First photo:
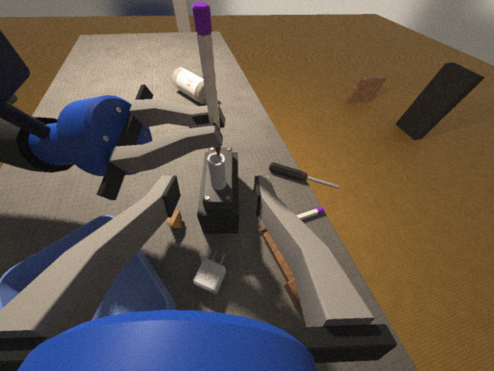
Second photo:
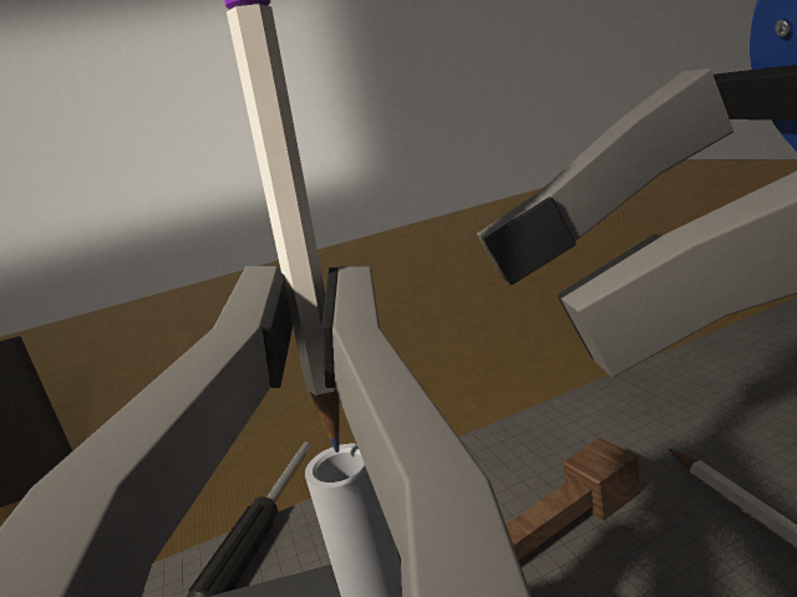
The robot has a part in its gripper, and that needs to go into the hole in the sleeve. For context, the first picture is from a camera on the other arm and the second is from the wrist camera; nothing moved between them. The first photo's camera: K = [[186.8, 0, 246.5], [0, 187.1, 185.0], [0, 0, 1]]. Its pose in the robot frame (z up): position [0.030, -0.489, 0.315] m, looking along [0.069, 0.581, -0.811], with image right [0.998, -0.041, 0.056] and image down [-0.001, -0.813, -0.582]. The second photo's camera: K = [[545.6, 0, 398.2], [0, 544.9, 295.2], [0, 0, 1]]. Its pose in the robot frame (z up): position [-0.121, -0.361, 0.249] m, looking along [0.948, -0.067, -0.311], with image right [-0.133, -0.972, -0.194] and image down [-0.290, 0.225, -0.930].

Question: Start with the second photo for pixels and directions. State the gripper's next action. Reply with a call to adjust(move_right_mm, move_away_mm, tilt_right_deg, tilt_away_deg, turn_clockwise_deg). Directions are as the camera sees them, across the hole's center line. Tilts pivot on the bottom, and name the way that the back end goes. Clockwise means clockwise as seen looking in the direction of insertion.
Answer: adjust(-0.4, -3.1, -3, 1, 0)
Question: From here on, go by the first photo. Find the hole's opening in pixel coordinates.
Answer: (216, 158)
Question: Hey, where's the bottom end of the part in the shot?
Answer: (218, 157)
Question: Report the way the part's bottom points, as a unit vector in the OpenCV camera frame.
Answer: [-0.05, 0.53, 0.85]
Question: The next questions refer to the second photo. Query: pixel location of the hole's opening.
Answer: (339, 464)
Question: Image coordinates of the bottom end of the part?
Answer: (337, 451)
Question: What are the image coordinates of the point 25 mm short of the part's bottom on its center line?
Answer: (321, 371)
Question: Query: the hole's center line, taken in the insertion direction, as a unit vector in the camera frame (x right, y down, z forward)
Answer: [0.19, 0.93, 0.31]
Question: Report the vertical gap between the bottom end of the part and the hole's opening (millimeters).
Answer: 2
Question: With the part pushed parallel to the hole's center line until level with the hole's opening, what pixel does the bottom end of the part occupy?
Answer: (339, 457)
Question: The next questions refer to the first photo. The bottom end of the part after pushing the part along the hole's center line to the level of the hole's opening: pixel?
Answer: (218, 158)
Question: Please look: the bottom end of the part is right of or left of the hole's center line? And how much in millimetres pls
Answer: 3 mm right
